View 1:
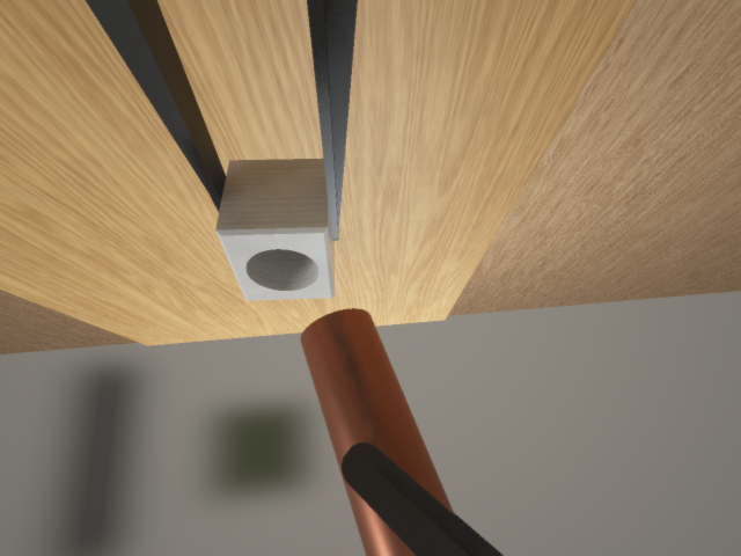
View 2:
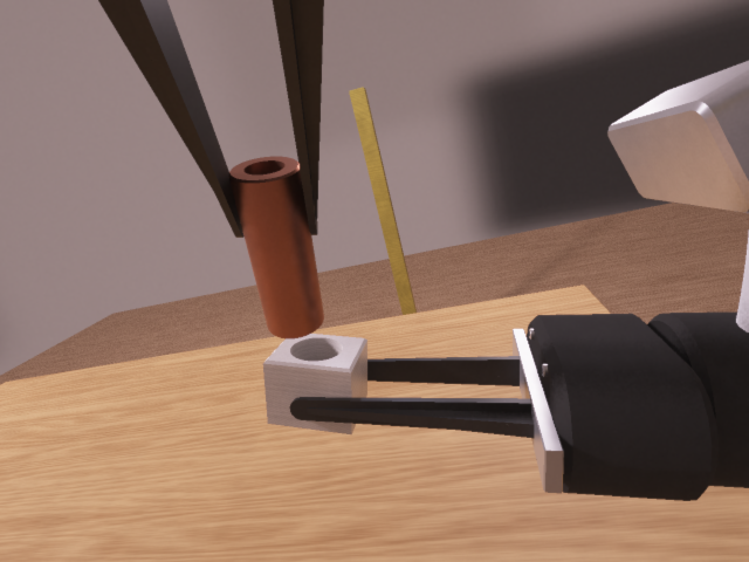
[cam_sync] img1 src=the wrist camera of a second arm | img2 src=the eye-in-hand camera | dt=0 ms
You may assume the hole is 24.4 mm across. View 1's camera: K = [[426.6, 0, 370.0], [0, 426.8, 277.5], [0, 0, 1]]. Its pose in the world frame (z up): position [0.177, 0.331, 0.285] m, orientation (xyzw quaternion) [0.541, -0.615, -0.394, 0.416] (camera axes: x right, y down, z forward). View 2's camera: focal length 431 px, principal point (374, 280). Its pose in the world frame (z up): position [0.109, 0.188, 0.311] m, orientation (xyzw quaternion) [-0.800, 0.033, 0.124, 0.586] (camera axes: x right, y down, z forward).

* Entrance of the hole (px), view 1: (283, 271)
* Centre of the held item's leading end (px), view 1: (336, 329)
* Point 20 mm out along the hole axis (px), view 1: (278, 324)
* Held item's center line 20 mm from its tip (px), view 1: (357, 387)
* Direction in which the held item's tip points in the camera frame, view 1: [-0.35, -0.78, 0.52]
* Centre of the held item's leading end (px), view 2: (295, 319)
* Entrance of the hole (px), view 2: (316, 348)
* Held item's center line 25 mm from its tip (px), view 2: (285, 268)
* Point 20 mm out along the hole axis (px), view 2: (315, 308)
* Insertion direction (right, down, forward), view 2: [-0.01, 0.95, 0.30]
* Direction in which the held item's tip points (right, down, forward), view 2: [0.06, 0.82, 0.57]
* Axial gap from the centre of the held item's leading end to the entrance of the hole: 21.6 mm
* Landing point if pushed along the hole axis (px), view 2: (298, 366)
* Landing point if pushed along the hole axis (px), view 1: (336, 273)
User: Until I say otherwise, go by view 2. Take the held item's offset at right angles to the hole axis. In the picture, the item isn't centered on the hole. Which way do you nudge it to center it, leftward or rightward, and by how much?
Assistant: Rightward, 8.4 mm
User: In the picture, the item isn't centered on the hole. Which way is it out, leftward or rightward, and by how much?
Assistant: Leftward, 8.4 mm
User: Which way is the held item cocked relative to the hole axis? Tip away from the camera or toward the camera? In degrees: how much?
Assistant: 16.3° away
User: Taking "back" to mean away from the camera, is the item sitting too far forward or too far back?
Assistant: too far forward
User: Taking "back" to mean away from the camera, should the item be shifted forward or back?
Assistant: back
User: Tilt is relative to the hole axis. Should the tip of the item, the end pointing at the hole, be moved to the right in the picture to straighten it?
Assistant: No
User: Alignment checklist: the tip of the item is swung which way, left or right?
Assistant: right
